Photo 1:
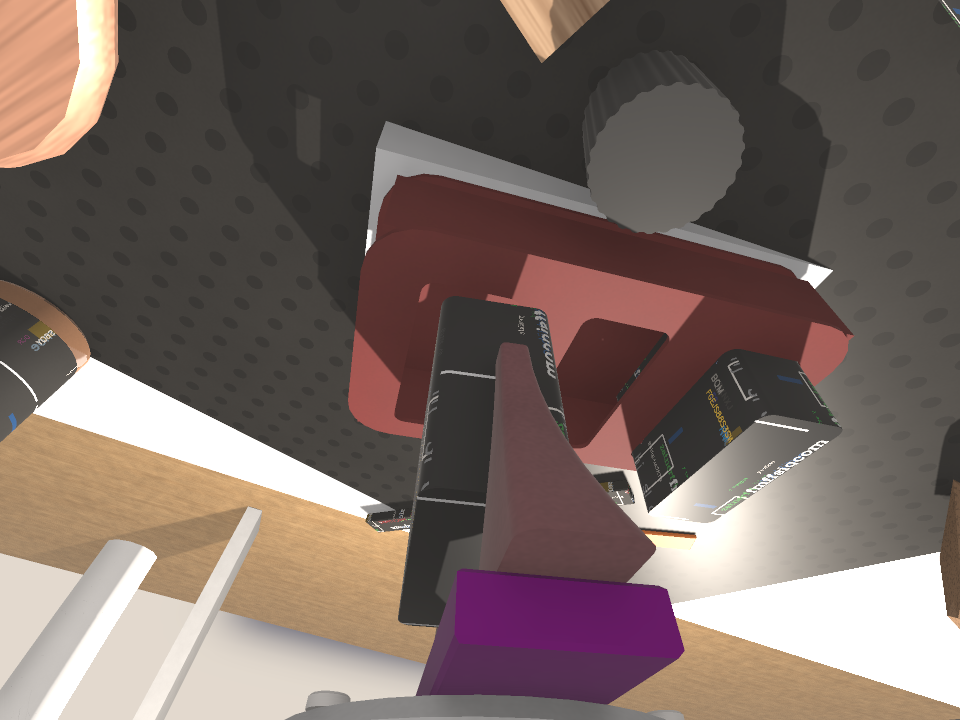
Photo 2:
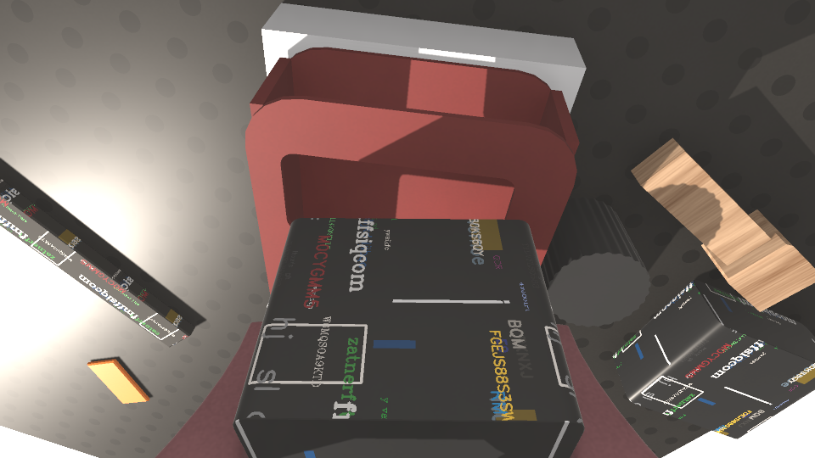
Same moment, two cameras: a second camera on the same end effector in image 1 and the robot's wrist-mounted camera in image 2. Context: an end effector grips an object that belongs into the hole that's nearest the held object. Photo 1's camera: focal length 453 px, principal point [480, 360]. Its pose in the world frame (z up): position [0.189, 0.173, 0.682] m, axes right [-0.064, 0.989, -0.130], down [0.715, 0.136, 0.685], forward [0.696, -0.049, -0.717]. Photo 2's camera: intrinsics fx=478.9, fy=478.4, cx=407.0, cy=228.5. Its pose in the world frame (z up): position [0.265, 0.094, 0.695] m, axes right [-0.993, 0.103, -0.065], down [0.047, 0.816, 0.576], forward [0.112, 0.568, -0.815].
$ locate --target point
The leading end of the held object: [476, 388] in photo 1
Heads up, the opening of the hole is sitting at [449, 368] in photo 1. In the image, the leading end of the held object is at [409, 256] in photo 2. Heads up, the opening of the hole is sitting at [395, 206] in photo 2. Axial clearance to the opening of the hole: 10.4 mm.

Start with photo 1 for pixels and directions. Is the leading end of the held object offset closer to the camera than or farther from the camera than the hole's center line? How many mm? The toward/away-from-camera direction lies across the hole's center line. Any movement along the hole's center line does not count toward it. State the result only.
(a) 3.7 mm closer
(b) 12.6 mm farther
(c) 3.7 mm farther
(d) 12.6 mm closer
a

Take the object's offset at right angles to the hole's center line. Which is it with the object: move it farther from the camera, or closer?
Move it farther from the camera, 3.7 mm.

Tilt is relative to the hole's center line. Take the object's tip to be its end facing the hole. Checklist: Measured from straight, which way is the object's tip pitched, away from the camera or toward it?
The tip is pitched 4° away from the camera.

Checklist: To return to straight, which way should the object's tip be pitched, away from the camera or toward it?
The tip should be pitched 4° toward the camera.

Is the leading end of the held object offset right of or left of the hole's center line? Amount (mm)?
7.5 mm right

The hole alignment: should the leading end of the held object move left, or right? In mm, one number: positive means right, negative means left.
-7.5

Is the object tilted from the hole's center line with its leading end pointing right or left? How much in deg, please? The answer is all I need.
1° right

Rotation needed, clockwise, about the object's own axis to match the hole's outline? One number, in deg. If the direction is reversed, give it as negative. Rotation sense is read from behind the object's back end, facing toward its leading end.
5

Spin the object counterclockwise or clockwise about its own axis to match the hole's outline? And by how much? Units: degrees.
5° clockwise
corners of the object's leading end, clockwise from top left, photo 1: [443, 293], [551, 310], [500, 457], [420, 448]
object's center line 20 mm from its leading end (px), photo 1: [475, 450]
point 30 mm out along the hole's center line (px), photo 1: [444, 459]
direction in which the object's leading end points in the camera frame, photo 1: [0.01, -0.67, 0.75]
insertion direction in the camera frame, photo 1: [0.00, -0.72, 0.70]
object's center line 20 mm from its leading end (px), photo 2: [409, 320]
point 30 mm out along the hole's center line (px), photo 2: [381, 298]
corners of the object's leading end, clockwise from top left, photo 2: [288, 217], [532, 219], [515, 289], [303, 287]
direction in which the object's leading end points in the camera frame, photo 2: [0.01, -0.67, 0.75]
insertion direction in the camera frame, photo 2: [0.08, -0.68, 0.73]
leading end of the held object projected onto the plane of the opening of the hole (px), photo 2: [412, 227]
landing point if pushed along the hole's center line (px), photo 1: [476, 360]

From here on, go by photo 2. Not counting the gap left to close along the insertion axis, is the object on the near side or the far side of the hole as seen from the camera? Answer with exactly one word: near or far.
far

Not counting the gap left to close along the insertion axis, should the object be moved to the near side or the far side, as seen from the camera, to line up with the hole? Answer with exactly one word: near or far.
near
